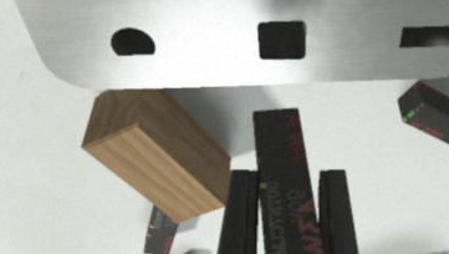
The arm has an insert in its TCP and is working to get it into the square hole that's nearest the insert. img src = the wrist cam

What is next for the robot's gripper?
Swing the insert's rear end 4° to the left, pivoting on its tip. Shift the insert 2 mm to the right and 8 mm toward the viewer. Then push it straight in.
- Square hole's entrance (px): (282, 41)
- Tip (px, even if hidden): (275, 123)
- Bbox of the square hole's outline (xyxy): [256, 20, 306, 60]
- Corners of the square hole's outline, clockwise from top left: (256, 21), (306, 20), (305, 59), (258, 60)
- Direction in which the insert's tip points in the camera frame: [-0.11, -0.74, 0.66]
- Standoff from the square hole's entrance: 22 mm
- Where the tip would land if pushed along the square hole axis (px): (273, 65)
